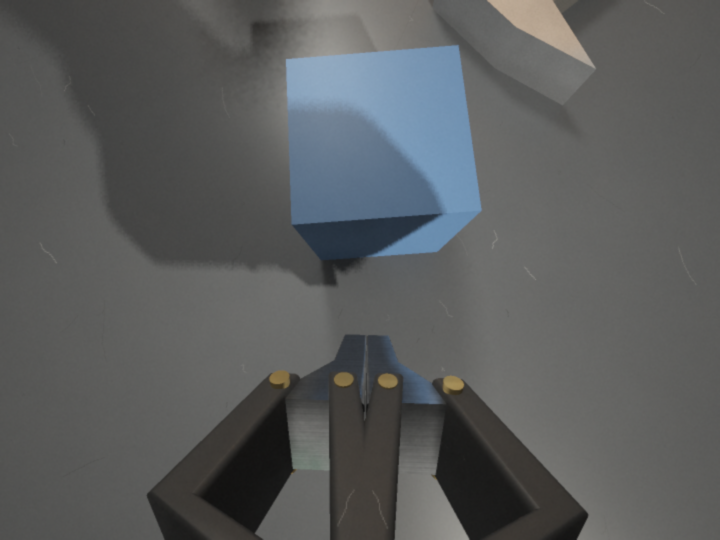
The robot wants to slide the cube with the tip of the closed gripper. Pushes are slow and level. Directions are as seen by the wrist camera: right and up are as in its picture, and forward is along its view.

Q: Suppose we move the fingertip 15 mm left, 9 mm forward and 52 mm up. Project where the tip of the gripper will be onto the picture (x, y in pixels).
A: (322, 211)

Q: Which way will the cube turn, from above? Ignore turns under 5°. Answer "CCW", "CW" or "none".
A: CW
